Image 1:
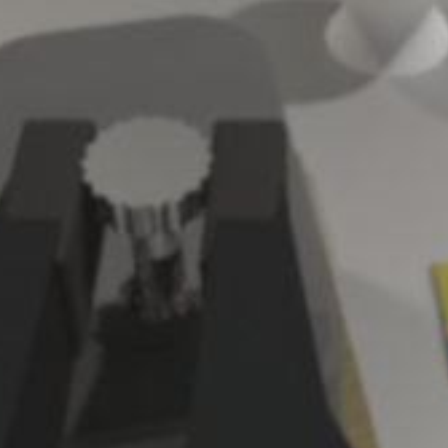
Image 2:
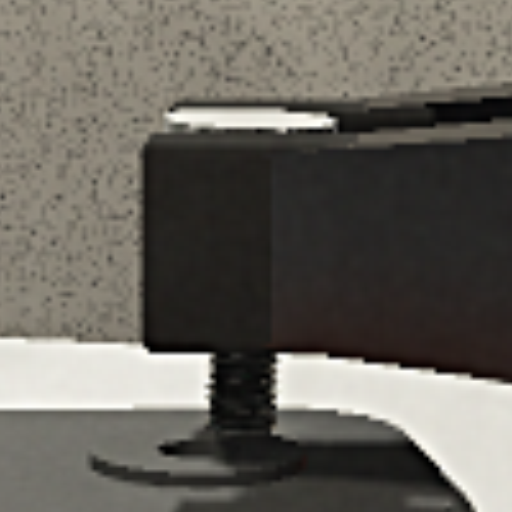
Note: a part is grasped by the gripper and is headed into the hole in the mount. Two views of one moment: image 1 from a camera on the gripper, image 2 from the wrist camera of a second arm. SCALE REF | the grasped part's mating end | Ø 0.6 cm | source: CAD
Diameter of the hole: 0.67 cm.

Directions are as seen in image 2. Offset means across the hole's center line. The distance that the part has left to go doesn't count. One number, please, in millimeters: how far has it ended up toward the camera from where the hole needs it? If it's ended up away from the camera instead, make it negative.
-2.6 mm

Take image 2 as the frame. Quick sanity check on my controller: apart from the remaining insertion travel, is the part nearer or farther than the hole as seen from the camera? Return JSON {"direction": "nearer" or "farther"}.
{"direction": "farther"}
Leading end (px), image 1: x=163, y=304
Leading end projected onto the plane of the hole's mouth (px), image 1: x=164, y=311
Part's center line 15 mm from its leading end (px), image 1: x=154, y=222
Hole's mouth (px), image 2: x=197, y=449
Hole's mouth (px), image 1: x=144, y=291
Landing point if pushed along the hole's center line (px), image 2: x=240, y=443
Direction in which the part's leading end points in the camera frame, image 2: [-0.03, 1.00, 0.08]
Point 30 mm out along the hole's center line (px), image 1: x=120, y=114
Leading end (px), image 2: x=240, y=427

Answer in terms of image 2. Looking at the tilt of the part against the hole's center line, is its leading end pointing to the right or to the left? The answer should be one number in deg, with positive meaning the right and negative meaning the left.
-1.2
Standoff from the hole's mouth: 1.2 mm

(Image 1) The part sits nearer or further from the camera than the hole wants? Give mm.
Nearer, 3.7 mm.

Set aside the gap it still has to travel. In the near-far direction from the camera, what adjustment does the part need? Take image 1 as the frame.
Move it farther from the camera.

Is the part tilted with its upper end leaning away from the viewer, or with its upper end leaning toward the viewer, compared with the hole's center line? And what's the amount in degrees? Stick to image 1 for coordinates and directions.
1.2 degrees toward
